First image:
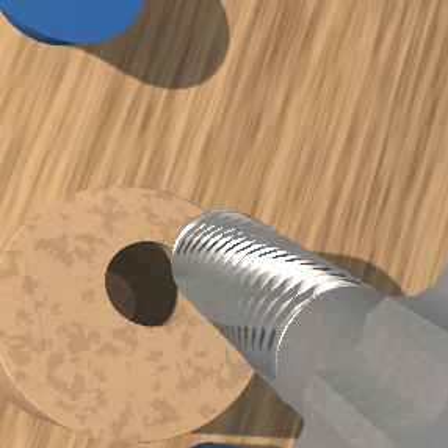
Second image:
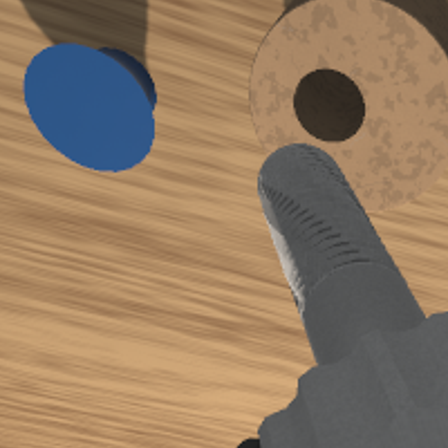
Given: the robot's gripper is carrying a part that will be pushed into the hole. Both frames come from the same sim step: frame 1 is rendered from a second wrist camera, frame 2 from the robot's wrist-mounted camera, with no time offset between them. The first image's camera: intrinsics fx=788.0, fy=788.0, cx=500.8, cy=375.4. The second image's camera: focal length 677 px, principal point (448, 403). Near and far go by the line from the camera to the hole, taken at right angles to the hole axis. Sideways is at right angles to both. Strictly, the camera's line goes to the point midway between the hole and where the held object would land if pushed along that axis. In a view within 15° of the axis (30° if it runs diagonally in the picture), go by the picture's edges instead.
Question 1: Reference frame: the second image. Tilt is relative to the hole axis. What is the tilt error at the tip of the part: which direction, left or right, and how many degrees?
Left, 18°

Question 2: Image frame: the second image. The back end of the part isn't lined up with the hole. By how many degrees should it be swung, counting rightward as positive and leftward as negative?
-18°

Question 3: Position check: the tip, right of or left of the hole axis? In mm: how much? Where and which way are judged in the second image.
0 mm
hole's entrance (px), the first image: (151, 284)
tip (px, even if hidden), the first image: (224, 260)
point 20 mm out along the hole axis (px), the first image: (174, 276)
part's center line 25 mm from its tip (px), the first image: (269, 296)
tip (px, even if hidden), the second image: (299, 184)
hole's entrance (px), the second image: (329, 106)
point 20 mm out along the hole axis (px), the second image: (319, 132)
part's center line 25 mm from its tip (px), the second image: (322, 233)
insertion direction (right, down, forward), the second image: [0.00, -0.66, 0.75]
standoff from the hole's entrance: 54 mm
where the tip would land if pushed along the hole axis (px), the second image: (330, 106)
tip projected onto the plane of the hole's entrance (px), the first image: (152, 285)

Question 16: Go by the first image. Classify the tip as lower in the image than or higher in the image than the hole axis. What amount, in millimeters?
0 mm
